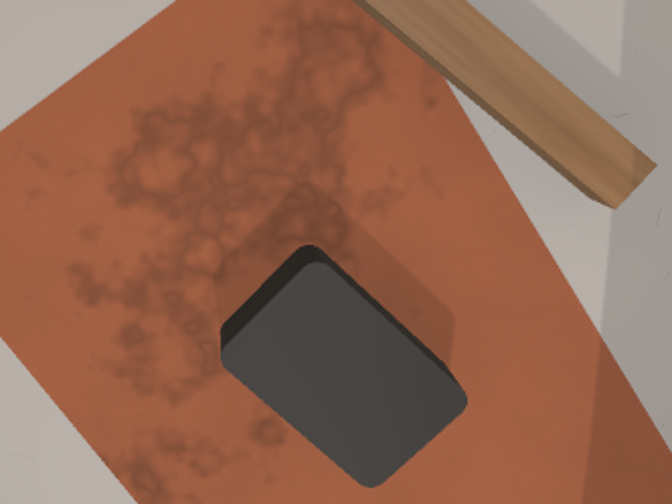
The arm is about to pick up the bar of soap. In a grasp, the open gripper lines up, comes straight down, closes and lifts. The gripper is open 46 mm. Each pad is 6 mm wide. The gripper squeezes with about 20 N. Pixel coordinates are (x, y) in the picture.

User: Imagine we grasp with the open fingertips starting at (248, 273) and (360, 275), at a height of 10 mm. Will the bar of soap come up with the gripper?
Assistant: No
